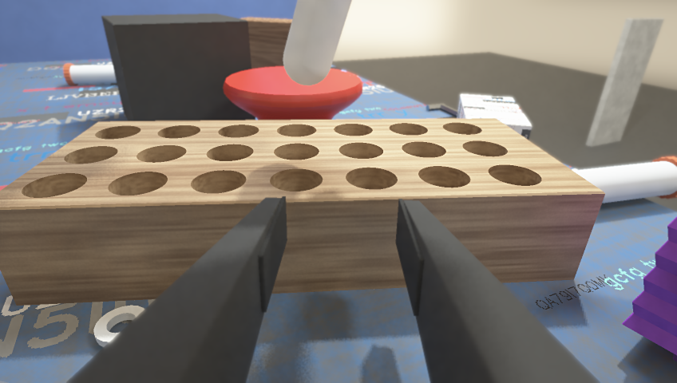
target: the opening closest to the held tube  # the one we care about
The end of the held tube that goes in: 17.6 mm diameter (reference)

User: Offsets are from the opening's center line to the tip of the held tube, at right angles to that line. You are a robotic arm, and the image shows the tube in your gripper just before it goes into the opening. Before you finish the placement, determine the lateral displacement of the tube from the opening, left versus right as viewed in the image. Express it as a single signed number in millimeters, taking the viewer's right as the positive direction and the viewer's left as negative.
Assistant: +2.4 mm

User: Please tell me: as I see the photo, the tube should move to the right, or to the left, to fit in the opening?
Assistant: To the left

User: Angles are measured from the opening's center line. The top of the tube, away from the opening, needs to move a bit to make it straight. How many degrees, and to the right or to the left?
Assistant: 17.3° to the left

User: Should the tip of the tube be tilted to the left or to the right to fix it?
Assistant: The tip should be tilted to the right.

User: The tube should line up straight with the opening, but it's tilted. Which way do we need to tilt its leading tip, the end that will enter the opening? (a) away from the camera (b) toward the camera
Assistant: b

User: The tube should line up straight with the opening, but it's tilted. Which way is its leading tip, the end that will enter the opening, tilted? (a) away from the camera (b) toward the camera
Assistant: a
